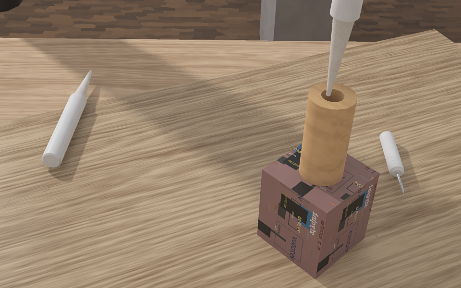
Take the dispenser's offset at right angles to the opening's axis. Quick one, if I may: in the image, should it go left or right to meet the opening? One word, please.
right

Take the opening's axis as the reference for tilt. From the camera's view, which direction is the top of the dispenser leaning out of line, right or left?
Right

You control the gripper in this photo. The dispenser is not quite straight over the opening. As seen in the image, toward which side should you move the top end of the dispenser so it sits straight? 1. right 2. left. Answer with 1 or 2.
2

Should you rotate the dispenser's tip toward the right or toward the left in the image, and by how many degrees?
Toward the right, 2.4°

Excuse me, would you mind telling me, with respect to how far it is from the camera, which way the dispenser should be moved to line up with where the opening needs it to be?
Farther from the camera
